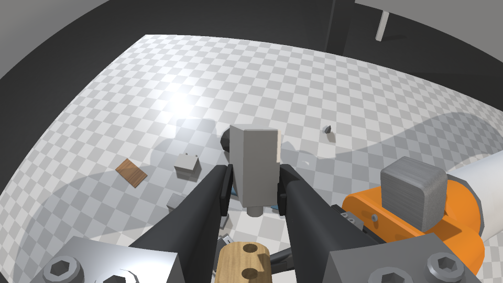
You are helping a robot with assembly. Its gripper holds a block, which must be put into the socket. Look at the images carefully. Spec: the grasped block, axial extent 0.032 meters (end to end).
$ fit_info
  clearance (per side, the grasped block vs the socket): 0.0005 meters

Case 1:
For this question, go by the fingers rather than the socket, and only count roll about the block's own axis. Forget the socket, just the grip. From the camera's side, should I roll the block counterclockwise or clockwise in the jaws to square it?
clockwise

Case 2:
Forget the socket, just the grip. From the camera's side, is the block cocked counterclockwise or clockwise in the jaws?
counterclockwise

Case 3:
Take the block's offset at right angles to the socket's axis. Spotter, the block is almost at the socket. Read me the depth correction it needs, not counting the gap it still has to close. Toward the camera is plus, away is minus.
+2.7 mm

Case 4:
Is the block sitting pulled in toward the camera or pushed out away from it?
Pushed out away from the camera, 2.7 mm.

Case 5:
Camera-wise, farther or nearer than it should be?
Farther

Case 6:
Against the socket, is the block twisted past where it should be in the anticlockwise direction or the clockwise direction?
anticlockwise

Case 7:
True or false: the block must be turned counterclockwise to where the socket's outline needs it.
False

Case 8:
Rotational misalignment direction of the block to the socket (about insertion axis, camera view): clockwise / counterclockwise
counterclockwise

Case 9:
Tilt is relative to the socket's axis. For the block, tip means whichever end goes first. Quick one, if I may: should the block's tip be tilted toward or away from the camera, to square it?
Away

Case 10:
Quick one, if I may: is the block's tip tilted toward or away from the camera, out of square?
Toward

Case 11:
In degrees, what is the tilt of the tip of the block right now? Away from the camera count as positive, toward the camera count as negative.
-6°

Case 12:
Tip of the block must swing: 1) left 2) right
2

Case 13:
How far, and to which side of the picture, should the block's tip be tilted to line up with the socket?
2° to the right

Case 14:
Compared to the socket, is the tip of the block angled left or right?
Left.
